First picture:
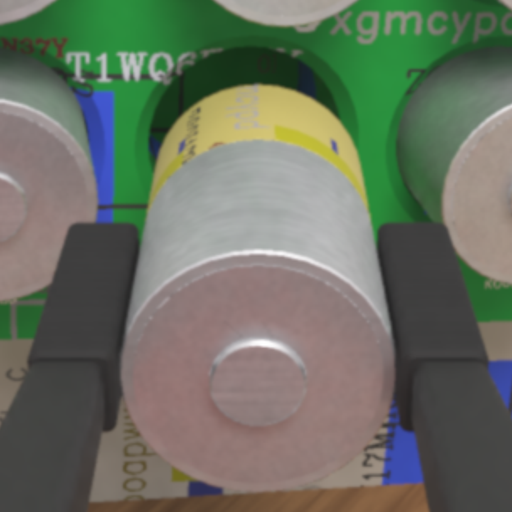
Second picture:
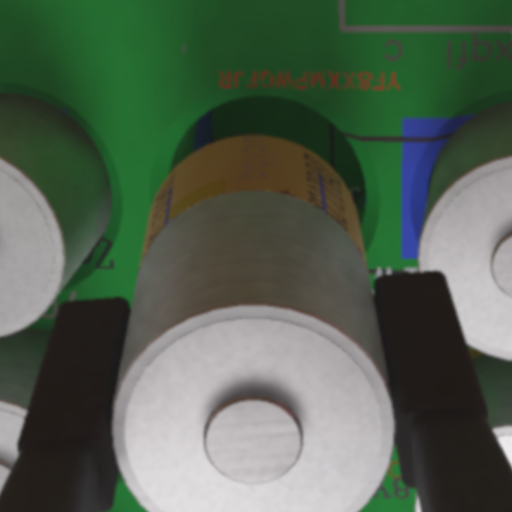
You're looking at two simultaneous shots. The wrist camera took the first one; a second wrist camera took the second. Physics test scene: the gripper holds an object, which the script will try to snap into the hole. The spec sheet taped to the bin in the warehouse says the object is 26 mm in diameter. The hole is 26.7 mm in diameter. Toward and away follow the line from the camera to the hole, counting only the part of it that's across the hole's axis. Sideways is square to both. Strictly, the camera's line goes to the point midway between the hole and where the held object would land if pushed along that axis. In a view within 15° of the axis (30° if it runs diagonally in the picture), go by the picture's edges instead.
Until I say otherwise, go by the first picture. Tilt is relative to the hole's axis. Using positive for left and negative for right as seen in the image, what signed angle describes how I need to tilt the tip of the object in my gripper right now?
9°
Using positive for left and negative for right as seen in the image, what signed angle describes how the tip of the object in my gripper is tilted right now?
-9°
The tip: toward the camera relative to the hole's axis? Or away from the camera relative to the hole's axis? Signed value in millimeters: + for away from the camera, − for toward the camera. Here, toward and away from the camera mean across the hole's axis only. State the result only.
-0.5
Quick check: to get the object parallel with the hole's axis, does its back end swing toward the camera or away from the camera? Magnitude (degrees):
away, 4°
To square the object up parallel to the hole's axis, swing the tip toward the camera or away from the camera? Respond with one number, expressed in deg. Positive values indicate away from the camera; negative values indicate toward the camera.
-4
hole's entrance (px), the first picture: (248, 146)
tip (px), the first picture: (258, 183)
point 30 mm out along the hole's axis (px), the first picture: (292, 235)
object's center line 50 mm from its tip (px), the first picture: (258, 378)
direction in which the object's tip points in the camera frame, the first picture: [0.00, -0.43, 0.90]
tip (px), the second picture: (253, 236)
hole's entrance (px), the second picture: (263, 198)
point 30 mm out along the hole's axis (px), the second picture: (218, 289)
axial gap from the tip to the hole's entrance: 13.5 mm
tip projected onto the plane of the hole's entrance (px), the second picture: (271, 199)
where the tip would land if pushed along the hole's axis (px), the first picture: (240, 146)
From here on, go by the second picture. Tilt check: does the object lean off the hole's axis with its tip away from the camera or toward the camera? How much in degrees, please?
away, 5°
